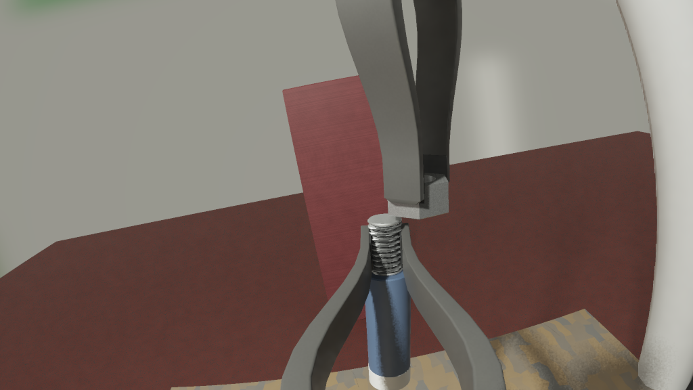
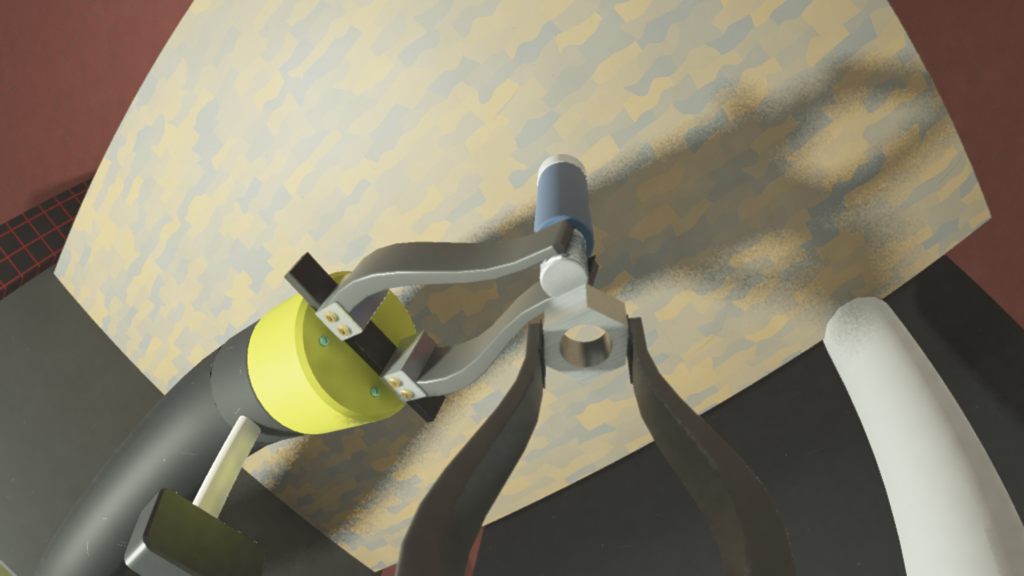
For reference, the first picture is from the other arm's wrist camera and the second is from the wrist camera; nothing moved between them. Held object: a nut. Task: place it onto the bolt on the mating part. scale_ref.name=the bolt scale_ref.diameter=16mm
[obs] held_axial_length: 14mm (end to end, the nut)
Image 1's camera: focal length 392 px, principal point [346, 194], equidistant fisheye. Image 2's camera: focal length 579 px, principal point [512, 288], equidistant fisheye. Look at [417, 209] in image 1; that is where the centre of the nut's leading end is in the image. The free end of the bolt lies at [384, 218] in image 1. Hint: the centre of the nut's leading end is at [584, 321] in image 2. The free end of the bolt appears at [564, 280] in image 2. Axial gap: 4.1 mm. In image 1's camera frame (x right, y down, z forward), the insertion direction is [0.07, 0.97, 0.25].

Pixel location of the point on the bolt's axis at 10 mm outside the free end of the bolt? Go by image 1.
[383, 197]
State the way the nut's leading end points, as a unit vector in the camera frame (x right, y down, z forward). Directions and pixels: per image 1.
[0.08, 0.97, 0.25]
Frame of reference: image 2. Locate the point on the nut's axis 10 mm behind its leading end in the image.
[585, 339]
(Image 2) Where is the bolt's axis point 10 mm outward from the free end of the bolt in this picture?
[564, 297]
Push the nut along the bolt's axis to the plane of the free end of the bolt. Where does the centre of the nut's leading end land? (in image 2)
[584, 314]
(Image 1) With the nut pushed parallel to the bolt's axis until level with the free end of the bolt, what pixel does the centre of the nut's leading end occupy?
[417, 218]
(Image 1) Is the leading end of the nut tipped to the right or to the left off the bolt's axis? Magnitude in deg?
0°
